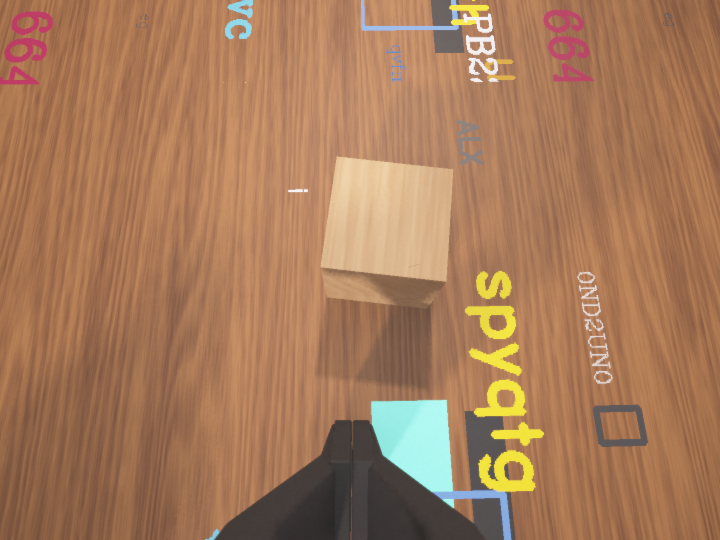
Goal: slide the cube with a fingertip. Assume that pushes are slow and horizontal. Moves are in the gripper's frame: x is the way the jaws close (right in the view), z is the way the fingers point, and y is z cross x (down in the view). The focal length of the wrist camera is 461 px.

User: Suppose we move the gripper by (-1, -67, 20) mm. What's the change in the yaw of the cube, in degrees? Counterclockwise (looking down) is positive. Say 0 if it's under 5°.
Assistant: -28
